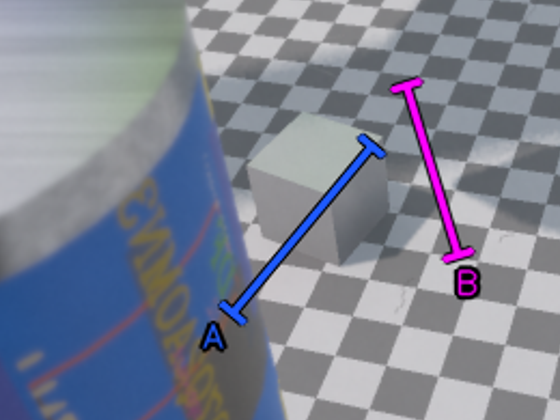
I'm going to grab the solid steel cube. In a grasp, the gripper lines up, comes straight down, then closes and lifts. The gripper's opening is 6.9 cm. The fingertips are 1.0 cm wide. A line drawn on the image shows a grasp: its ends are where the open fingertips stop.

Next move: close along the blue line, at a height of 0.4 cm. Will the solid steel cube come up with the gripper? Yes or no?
Yes
